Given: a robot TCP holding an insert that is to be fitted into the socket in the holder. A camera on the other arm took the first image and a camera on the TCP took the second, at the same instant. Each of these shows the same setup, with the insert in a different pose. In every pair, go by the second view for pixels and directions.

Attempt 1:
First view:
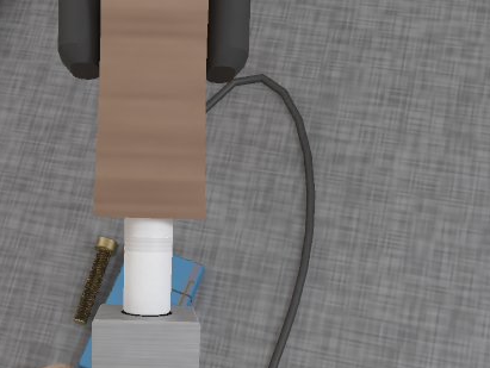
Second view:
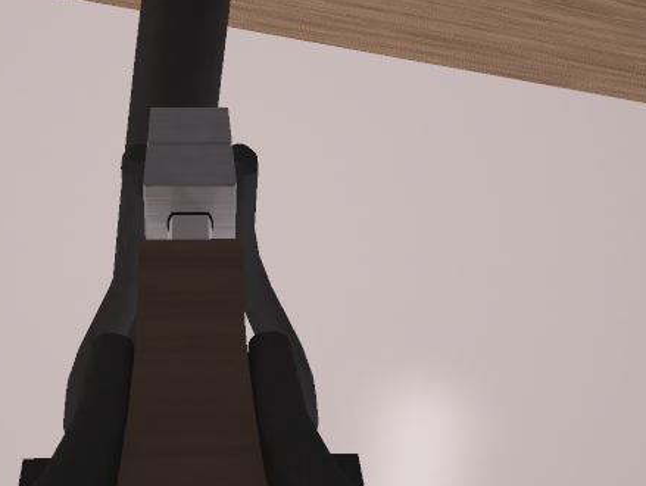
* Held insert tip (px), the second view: (190, 225)
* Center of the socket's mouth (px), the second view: (190, 224)
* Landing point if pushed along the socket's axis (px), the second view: (190, 224)
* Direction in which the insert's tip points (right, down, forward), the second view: [-0.03, -0.54, 0.84]

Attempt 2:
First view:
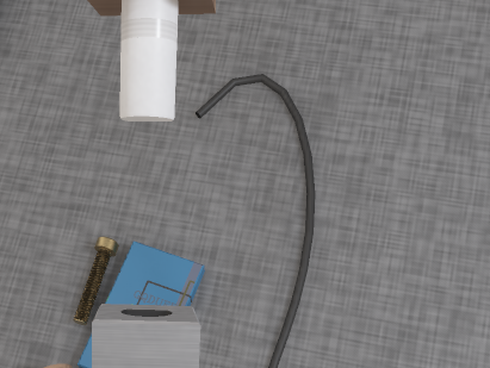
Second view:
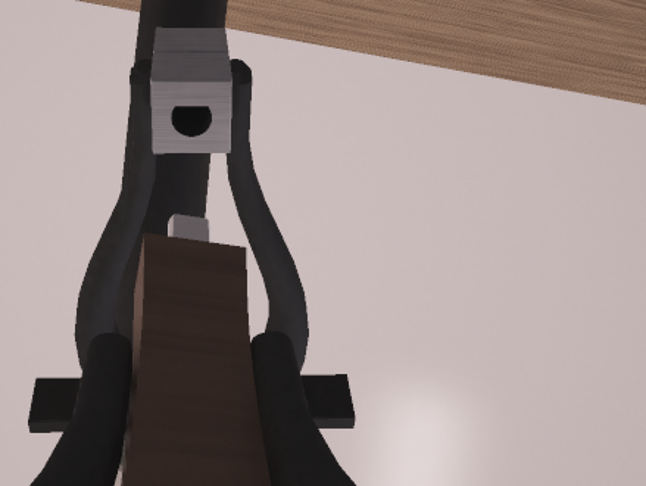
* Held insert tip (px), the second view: (188, 226)
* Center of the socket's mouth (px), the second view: (191, 117)
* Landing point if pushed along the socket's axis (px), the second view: (188, 156)
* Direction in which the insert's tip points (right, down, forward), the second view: [-0.03, -0.53, 0.85]

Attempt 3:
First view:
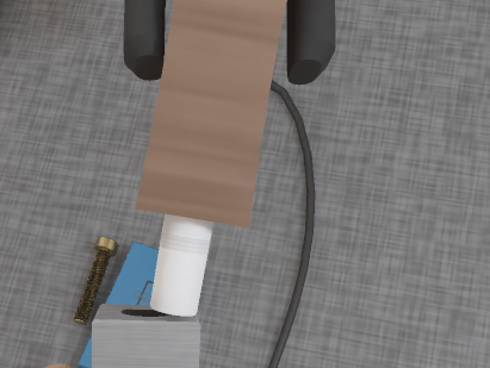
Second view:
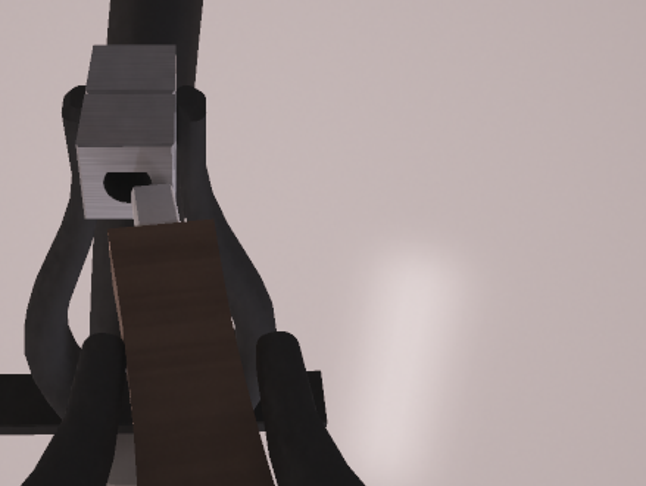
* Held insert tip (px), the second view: (152, 194)
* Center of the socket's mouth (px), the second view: (127, 184)
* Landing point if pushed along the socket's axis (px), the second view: (152, 191)
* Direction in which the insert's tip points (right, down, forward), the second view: [-0.16, -0.68, 0.71]

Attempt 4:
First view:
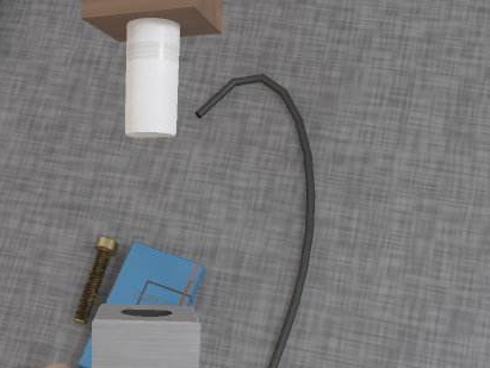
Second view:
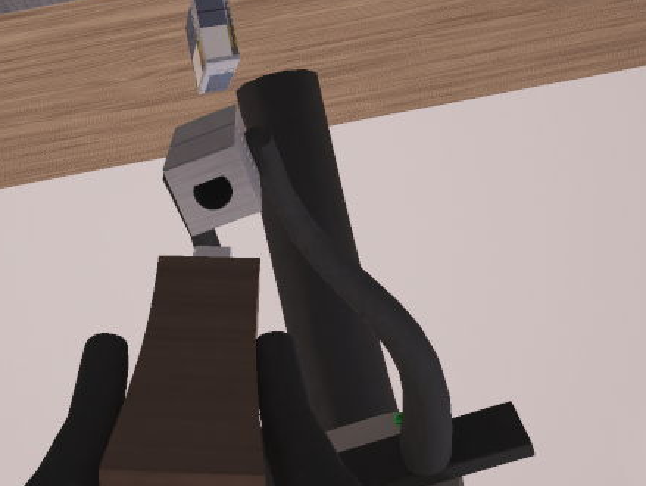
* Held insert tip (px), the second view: (213, 256)
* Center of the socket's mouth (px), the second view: (212, 191)
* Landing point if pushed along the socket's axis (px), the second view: (217, 204)
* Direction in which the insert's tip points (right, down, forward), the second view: [0.04, -0.38, 0.93]

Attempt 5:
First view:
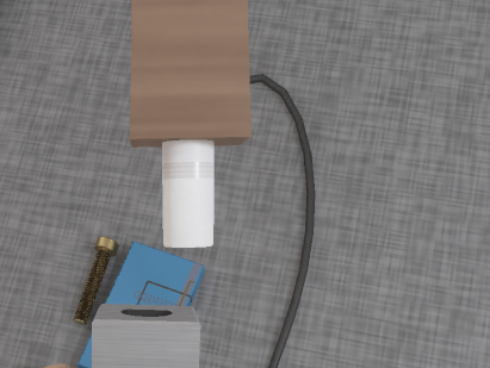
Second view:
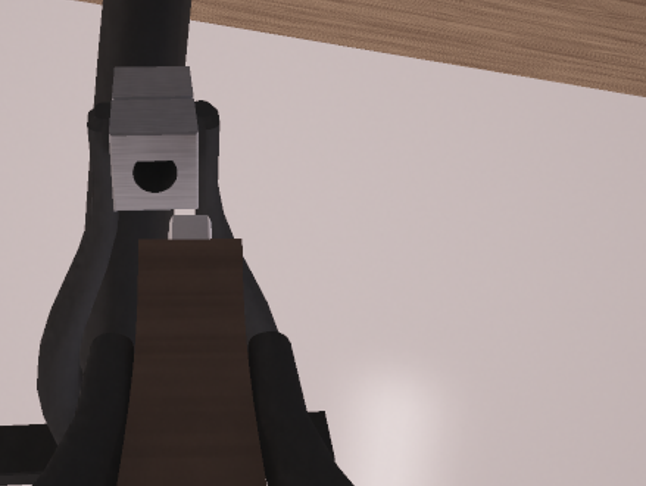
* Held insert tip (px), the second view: (190, 225)
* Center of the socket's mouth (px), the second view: (155, 173)
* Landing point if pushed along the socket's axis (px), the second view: (187, 195)
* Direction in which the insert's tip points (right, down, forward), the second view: [-0.03, -0.54, 0.84]

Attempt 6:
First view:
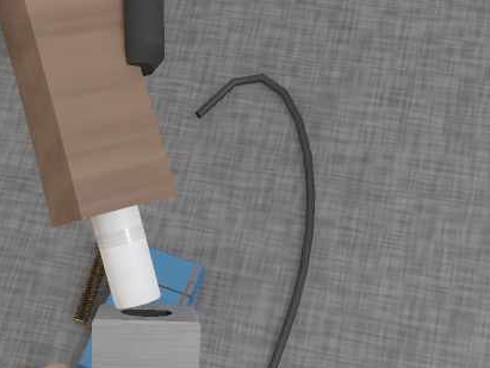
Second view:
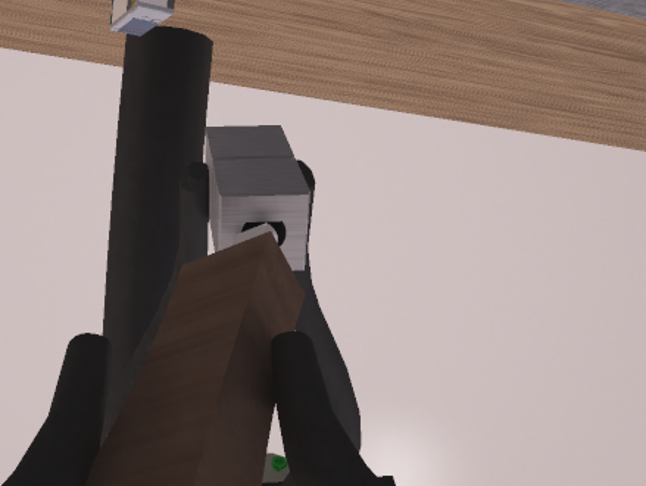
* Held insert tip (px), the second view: (257, 237)
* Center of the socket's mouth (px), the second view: (263, 234)
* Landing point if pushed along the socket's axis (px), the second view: (256, 233)
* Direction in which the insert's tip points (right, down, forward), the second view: [0.20, -0.47, 0.86]
